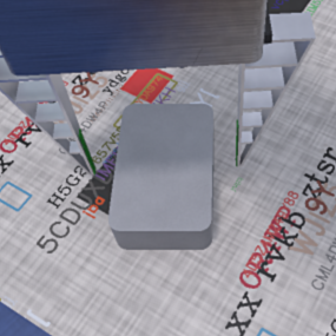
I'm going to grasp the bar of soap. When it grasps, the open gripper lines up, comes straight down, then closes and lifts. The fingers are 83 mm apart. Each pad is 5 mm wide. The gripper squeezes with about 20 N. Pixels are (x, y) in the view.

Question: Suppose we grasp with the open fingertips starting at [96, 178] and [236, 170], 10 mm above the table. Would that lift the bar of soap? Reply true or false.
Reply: true
